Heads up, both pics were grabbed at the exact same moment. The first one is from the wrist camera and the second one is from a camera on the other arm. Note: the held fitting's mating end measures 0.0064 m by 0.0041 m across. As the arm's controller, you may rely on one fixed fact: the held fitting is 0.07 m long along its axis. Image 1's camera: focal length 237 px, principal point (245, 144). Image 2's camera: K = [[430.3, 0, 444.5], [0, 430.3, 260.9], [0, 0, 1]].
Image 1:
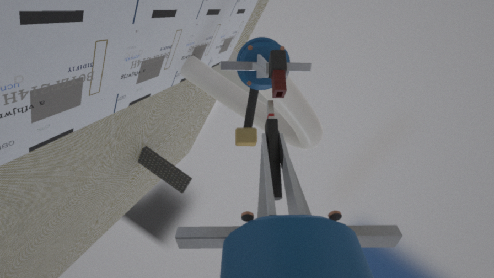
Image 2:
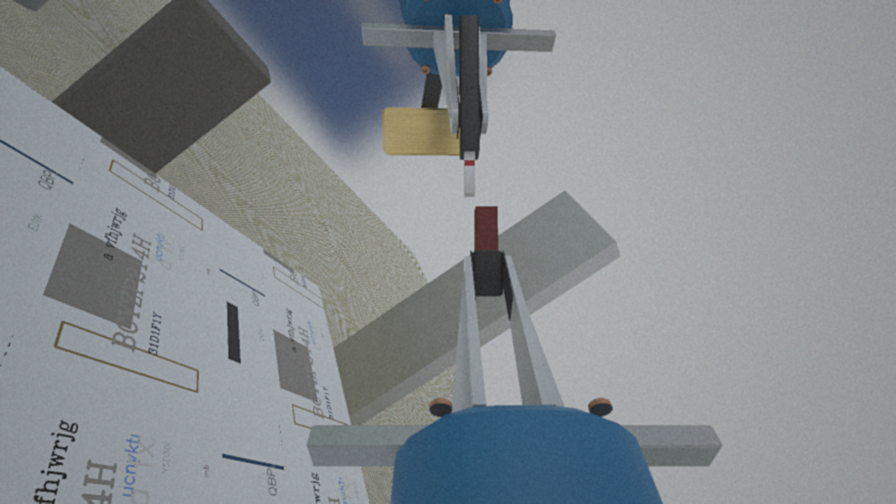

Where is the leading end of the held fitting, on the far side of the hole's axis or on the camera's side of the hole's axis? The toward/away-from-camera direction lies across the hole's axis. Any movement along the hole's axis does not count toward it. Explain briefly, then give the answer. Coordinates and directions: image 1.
Image 1: leading end at (269, 102), hole at (279, 94)
Image 2: leading end at (469, 195), hole at (485, 209)
Let g be the gap along the axis, d the offset away from image 1's camera, and s the offset to the right in image 1
s ≈ -7.2 mm
In image 1 it looks 5.3 mm out along the axis: 0.85 g + 0.52 d + 0.01 s = 5.3
In image 2 it looks 5.4 mm out along the axis: 0.98 g + 0.21 d - 0.06 s = 5.4
Solving: g = 4.4 mm, d = 3.1 mm
So: Far side
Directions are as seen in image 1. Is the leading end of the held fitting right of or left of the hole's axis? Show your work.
Leading end at (269, 102), hole at (279, 94)
Gap along the axis ≈ 4.5 mm
Pushed straight in, it lands at (269, 97)
Its miss has a component of 9.9 px left
Scale that way ≈ 1.37 px/mm
Offset = 9.9 / 1.37 = 7.2 mm
So: Left
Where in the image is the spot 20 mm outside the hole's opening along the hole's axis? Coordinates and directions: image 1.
(281, 119)
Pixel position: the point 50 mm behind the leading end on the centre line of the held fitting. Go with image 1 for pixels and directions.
(273, 168)
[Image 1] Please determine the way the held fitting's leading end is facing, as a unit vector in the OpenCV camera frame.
[-0.01, -0.94, 0.34]
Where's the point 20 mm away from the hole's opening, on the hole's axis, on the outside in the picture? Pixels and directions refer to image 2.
(485, 160)
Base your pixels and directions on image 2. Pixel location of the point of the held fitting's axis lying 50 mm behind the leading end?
(468, 72)
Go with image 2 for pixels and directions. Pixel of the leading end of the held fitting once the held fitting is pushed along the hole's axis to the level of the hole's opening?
(469, 206)
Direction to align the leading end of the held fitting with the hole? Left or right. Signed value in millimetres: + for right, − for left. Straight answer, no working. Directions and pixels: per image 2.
+6.2
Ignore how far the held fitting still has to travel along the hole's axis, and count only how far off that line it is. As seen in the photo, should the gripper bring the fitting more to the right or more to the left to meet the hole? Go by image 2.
It should bring it more to the right.
